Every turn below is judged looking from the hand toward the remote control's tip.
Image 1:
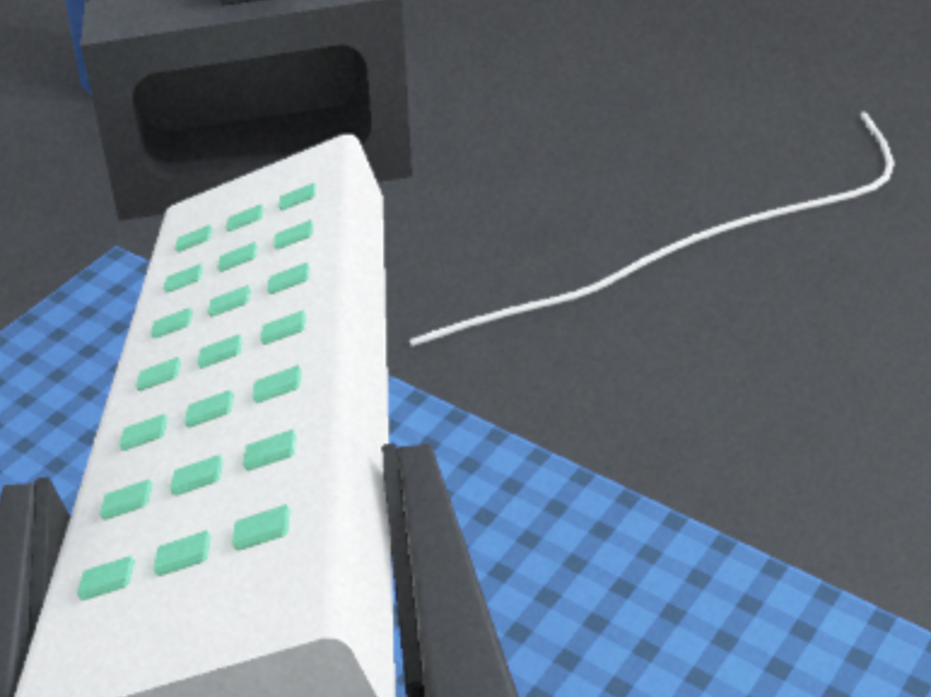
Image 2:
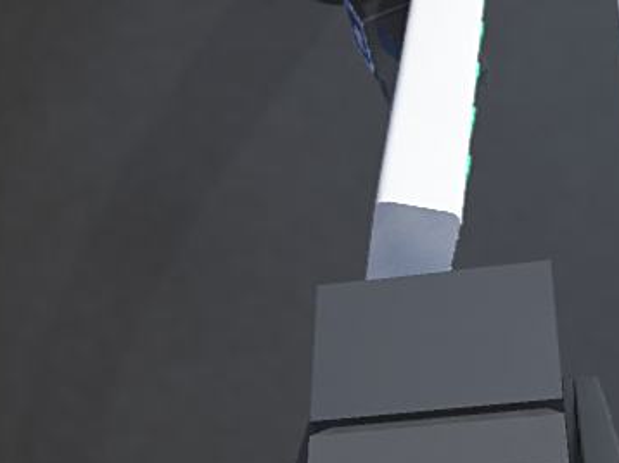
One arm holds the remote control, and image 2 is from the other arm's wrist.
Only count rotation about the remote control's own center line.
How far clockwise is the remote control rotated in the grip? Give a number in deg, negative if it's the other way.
-17
